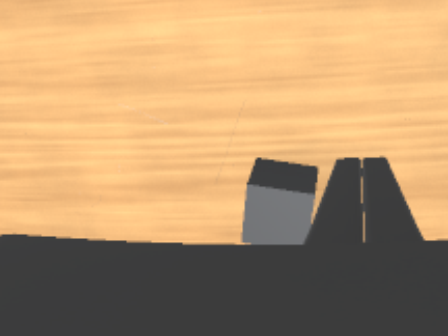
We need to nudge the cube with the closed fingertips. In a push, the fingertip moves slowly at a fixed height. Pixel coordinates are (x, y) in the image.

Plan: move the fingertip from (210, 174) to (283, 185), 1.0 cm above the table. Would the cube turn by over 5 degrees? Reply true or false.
true
